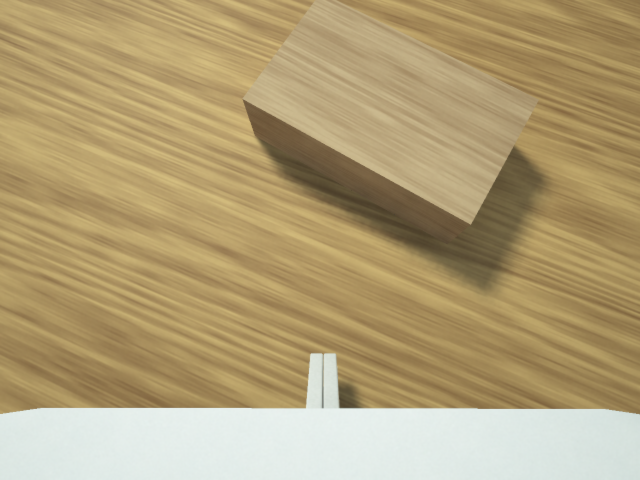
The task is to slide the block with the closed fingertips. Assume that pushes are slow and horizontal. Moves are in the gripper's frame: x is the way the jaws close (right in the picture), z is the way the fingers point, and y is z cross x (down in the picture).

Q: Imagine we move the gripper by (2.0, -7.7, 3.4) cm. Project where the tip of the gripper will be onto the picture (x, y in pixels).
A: (376, 145)

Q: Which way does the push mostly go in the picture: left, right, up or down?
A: up

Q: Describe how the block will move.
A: It slides along with almost no turn.
